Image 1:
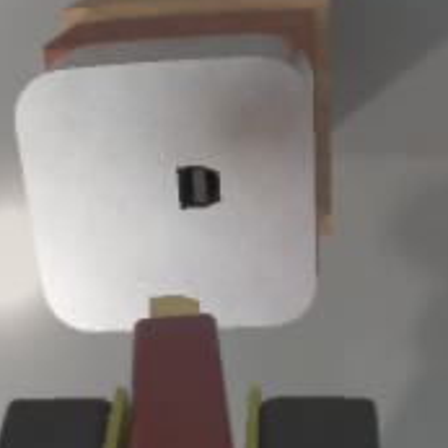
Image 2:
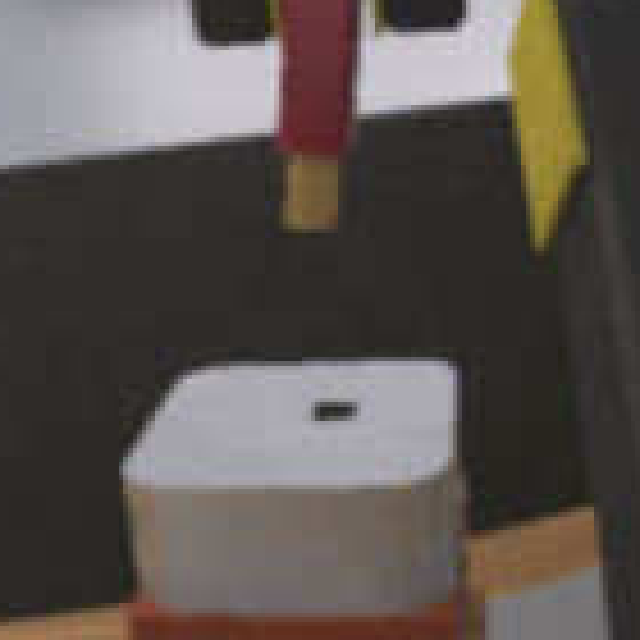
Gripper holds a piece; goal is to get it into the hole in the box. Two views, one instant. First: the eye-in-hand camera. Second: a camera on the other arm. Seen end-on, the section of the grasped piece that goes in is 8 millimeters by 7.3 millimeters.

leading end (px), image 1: (175, 318)
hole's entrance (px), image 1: (199, 187)
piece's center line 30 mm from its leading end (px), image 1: (181, 433)
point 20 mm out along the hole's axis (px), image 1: (185, 229)
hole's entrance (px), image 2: (335, 411)
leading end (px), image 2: (311, 222)
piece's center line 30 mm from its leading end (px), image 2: (323, 38)
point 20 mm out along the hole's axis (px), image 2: (326, 304)
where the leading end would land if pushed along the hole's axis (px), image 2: (329, 428)
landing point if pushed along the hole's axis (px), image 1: (201, 224)
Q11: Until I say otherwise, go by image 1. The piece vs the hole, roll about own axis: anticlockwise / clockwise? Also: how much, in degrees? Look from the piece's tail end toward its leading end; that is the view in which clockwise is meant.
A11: clockwise, 1.4 degrees
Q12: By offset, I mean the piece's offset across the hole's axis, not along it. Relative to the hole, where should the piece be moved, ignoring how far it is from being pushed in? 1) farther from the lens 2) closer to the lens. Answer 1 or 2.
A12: 2
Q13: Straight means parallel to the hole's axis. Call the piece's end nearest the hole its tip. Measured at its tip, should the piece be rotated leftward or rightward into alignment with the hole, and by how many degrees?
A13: Rightward, 8.2°
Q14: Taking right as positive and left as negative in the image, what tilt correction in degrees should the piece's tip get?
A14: 8.2°
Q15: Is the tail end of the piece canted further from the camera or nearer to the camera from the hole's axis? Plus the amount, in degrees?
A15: nearer, 3.3 degrees
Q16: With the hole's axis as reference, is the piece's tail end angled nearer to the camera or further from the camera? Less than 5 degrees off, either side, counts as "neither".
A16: neither
